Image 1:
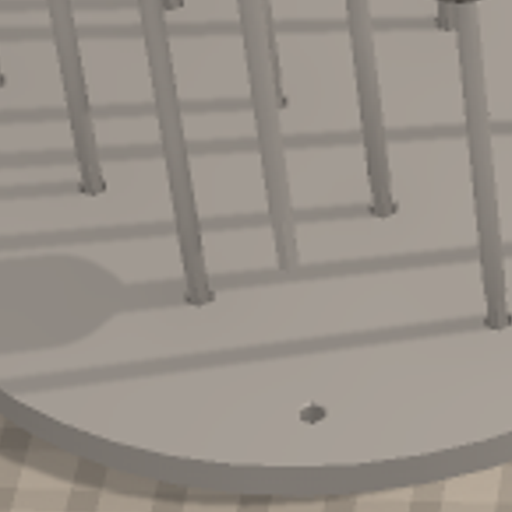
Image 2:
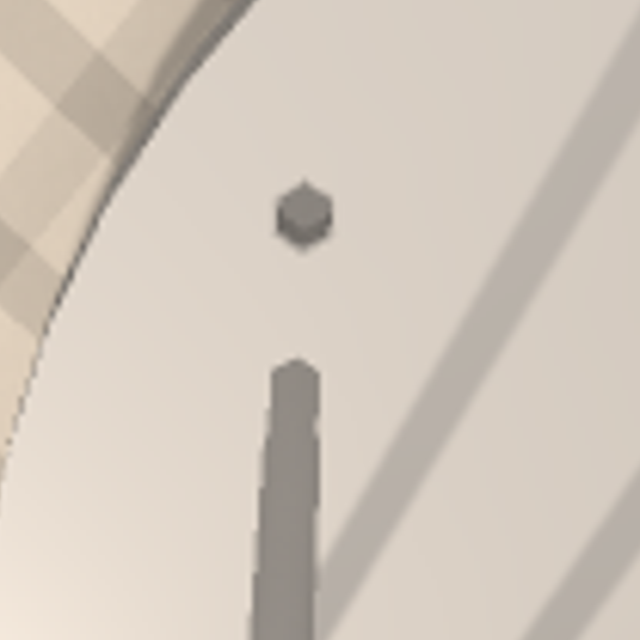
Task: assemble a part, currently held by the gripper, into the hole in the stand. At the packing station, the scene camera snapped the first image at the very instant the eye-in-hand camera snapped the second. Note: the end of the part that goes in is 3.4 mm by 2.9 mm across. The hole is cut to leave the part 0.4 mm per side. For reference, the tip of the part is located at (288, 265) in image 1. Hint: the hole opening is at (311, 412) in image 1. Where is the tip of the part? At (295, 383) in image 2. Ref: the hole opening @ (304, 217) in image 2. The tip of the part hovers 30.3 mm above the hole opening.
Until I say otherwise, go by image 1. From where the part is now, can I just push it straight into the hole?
Yes. It's lined up and straight, so guide it straight in.
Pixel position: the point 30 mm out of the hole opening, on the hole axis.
(290, 266)
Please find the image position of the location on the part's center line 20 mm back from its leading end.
(273, 162)
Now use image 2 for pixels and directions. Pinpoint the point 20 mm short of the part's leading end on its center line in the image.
(287, 519)
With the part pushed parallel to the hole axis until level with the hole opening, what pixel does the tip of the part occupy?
(304, 214)
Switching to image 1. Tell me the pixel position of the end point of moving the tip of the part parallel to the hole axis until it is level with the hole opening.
(310, 413)
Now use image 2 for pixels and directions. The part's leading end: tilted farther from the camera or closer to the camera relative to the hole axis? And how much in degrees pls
0°
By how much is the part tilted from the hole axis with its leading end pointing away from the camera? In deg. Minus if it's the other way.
0
